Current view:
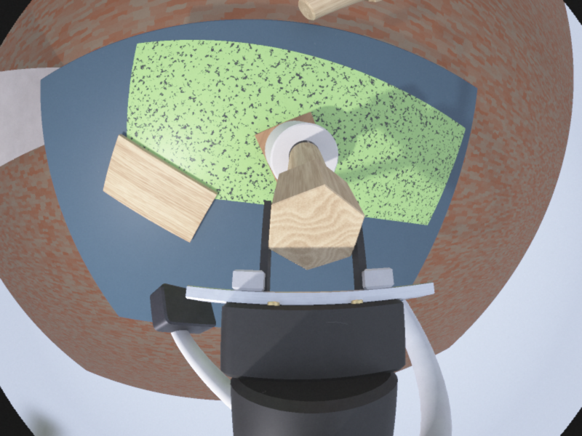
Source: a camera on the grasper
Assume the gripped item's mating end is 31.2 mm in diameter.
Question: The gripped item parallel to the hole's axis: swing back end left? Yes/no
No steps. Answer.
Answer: no

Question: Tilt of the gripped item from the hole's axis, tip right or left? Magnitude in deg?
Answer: 14° right

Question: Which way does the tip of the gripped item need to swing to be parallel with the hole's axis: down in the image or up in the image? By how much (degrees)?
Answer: 2° down

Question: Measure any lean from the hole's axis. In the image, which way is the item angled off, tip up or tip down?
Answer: Tip up

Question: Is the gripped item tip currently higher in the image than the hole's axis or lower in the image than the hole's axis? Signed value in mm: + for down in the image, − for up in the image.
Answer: -0.1

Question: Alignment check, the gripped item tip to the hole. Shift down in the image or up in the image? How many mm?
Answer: 0.1 mm down

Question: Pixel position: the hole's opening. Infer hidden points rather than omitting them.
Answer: (304, 156)

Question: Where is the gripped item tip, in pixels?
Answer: (305, 157)

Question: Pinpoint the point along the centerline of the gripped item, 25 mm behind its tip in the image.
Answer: (306, 164)

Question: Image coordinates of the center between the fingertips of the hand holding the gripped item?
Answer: (311, 205)

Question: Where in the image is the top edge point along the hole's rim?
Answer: (304, 140)

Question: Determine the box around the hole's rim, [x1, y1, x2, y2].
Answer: [288, 140, 319, 171]

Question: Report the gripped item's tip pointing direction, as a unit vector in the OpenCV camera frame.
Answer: [0.00, -0.51, 0.86]

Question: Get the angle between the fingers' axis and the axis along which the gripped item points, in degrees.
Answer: 34

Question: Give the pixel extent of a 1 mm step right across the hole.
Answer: 1.0

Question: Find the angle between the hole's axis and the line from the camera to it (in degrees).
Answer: 20

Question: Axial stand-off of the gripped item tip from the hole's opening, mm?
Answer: Can't tell exactly from this far: probably 0 to 9 mm. A closer look would help.

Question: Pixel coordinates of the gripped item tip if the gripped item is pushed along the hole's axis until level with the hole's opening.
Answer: (303, 156)
